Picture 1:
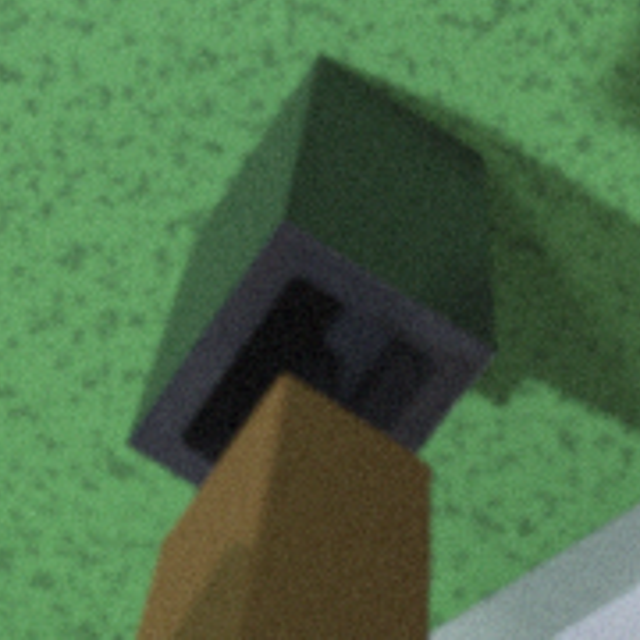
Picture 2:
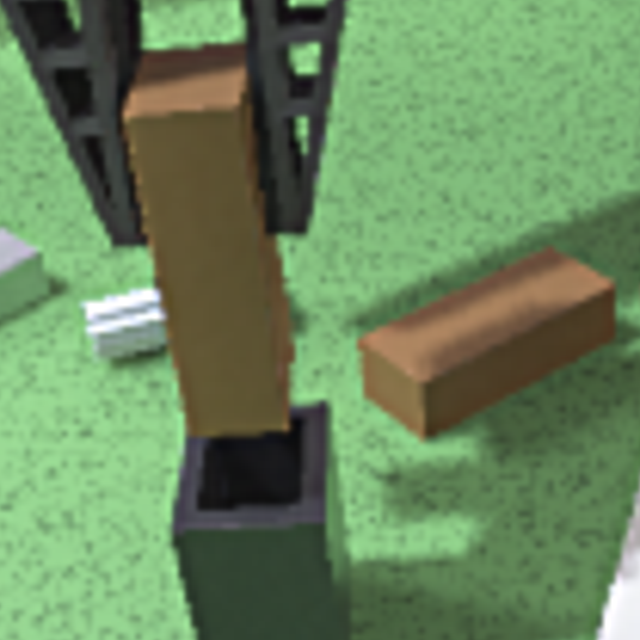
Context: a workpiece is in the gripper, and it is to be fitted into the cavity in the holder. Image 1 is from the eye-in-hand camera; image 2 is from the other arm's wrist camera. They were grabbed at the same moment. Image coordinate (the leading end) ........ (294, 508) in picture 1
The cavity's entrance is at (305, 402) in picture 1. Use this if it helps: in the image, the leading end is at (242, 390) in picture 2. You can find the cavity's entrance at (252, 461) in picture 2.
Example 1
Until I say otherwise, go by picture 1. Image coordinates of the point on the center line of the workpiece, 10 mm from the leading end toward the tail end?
(278, 610)
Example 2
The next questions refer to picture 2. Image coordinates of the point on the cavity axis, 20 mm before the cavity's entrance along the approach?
(233, 348)
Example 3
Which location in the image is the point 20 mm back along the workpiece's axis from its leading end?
(221, 268)
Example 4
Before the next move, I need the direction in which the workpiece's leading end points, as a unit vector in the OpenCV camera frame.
[0.09, 0.78, 0.62]
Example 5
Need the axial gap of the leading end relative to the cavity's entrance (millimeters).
12.7
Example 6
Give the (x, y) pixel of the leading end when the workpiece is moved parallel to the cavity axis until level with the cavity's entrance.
(254, 460)
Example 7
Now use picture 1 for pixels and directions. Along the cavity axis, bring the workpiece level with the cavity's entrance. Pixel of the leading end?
(309, 402)
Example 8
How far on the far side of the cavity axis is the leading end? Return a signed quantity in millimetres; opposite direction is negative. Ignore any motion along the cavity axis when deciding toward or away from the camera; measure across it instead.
-0.1
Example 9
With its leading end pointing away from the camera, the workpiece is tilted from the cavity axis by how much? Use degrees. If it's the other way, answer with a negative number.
0
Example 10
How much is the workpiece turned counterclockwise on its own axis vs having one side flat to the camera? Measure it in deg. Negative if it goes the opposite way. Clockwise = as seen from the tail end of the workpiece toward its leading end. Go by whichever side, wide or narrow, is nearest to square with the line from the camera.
-24
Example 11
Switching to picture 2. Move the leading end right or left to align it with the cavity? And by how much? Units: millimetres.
0.3 mm left
